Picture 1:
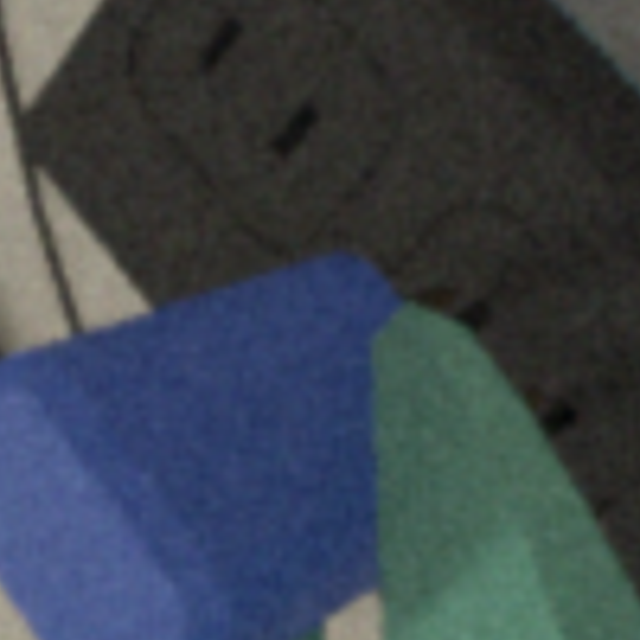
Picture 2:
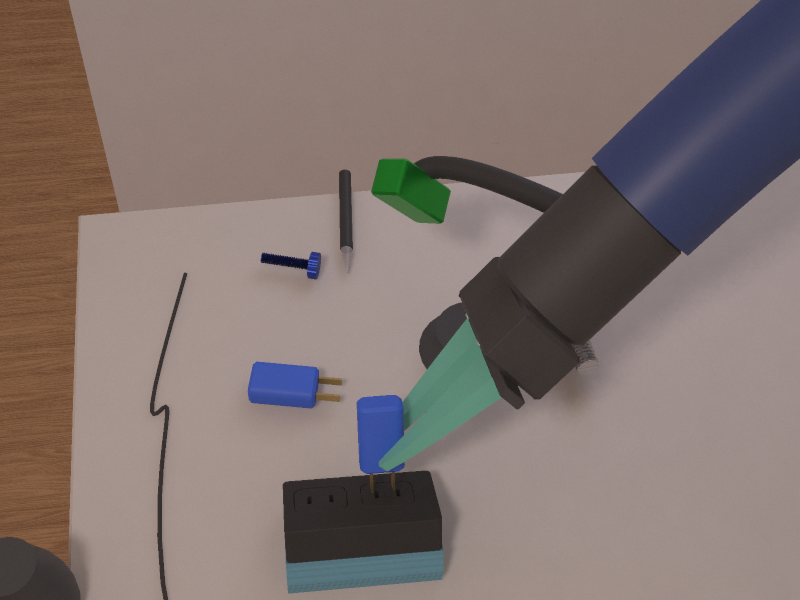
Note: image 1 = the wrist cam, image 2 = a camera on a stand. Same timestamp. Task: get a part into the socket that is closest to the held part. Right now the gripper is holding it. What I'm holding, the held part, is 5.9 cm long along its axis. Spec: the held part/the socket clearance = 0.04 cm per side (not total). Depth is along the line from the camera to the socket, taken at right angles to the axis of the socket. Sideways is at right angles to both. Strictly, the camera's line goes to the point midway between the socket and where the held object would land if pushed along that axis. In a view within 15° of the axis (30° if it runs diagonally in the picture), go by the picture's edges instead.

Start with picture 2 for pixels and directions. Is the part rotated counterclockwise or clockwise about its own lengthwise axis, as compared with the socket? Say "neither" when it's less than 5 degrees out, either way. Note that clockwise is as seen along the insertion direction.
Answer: neither

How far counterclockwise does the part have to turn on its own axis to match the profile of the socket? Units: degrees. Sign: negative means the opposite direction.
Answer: 0

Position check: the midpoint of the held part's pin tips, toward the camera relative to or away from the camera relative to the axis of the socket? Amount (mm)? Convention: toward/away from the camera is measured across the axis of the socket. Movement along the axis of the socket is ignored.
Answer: Away, 0.4 mm
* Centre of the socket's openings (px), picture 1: (505, 377)
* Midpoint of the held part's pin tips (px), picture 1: (476, 359)
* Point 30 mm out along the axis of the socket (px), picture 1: (335, 462)
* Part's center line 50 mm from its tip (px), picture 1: (140, 511)
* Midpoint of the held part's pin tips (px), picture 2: (382, 489)
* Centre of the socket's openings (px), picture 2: (387, 493)
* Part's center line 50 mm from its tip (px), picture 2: (380, 415)
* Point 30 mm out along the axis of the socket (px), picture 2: (386, 450)
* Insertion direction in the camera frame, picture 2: [0.01, 0.91, 0.41]
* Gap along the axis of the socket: 3.0 mm
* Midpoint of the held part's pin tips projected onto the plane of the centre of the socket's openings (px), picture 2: (382, 493)
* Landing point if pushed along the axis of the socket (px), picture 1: (491, 352)
